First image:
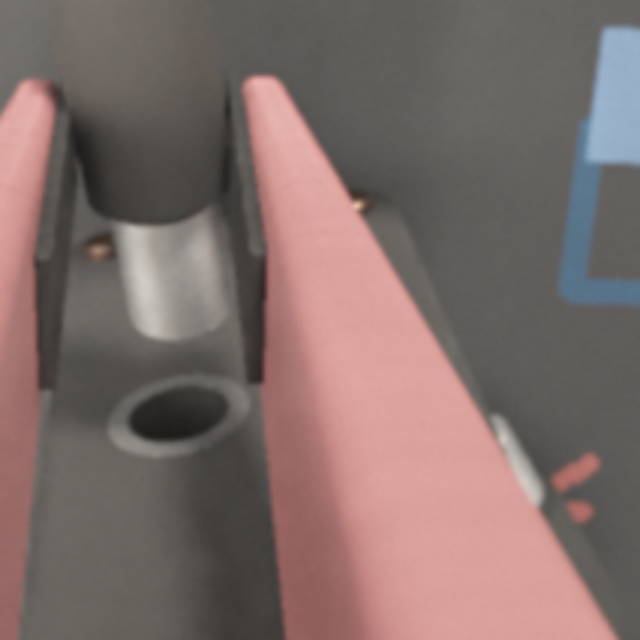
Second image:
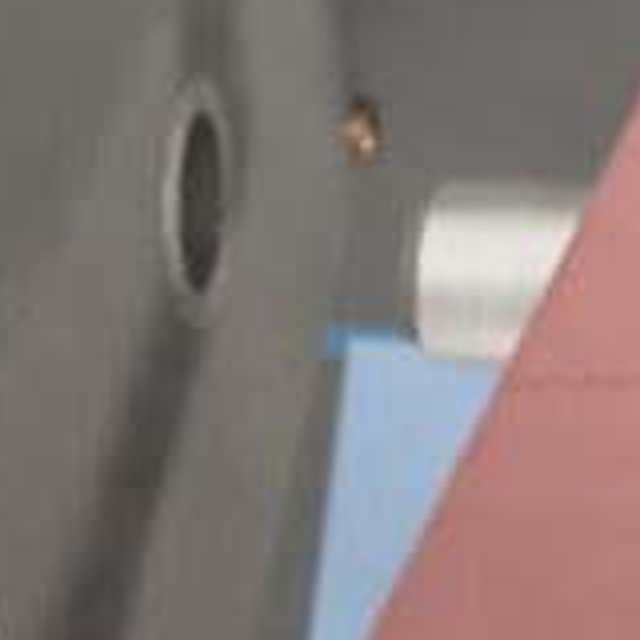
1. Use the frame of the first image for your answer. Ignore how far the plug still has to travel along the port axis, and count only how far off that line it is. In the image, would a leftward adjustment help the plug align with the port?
Yes
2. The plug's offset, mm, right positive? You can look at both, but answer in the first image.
2.1 mm
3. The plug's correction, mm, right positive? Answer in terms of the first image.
-2.1 mm
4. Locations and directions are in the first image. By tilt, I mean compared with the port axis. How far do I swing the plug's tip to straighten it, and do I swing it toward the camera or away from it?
9°, toward the camera
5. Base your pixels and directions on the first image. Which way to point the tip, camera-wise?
Toward the camera.
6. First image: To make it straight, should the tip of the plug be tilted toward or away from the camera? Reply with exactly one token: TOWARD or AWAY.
TOWARD
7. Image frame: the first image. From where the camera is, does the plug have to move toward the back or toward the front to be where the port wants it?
back
